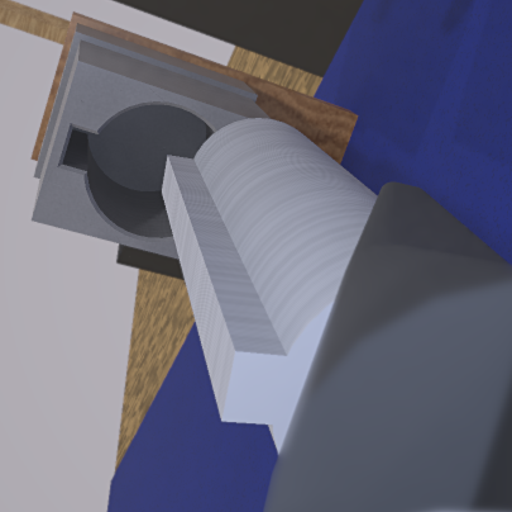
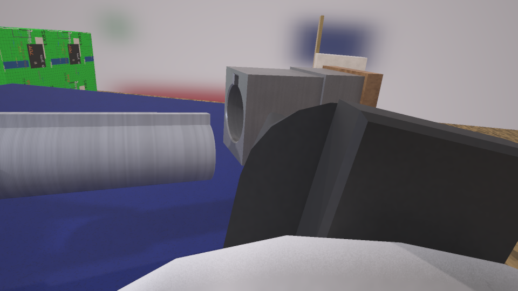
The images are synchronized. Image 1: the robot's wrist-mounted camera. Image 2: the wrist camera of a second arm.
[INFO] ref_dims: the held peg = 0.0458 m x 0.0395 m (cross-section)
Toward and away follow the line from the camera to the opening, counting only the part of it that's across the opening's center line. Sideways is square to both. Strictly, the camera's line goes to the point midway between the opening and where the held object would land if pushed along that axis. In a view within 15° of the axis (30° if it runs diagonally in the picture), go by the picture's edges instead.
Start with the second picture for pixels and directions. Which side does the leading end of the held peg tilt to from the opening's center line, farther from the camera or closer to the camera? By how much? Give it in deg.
farther, 2 degrees

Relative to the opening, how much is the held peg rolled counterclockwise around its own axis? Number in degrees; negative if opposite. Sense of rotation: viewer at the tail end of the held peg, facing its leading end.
8

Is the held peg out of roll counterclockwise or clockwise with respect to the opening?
counterclockwise

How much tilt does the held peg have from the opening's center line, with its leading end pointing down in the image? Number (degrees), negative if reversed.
1

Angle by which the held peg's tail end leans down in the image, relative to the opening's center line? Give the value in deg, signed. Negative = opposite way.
-1

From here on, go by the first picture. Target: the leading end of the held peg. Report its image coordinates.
(257, 187)

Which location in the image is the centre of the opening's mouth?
(159, 173)

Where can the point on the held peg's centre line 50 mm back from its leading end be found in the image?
(294, 238)

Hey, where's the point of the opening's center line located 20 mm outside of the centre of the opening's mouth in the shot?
(164, 191)

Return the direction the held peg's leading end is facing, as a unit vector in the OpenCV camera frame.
[-0.28, -0.30, 0.91]

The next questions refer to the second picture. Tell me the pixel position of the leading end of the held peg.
(207, 151)

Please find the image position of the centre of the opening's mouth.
(233, 113)

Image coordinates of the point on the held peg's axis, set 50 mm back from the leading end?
(128, 155)

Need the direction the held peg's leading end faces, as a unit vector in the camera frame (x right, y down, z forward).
[0.91, -0.04, 0.40]

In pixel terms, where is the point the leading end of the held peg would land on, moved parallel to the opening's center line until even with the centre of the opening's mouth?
(235, 149)

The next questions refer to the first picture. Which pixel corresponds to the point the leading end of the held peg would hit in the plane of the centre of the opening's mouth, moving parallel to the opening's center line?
(246, 170)

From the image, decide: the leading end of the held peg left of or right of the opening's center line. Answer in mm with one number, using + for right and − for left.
23.6

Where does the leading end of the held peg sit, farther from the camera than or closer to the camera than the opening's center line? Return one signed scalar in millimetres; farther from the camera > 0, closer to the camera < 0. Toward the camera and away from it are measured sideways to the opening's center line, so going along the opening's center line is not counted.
10.3

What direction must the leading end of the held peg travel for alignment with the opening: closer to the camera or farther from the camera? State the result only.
closer
